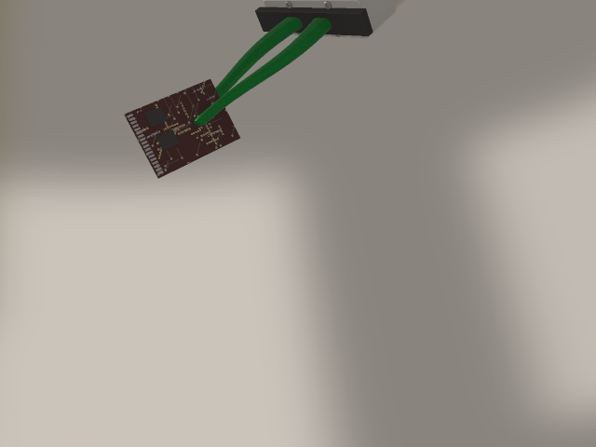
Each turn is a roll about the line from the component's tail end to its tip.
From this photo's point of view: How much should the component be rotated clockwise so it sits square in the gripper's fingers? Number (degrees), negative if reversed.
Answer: +25

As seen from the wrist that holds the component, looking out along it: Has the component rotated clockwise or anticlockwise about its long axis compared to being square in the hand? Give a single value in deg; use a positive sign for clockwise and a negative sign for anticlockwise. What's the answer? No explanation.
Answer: +25

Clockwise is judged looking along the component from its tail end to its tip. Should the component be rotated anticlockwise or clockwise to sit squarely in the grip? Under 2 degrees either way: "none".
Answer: Anticlockwise

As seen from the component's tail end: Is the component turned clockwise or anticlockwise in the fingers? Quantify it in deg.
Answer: Clockwise, 25 degrees
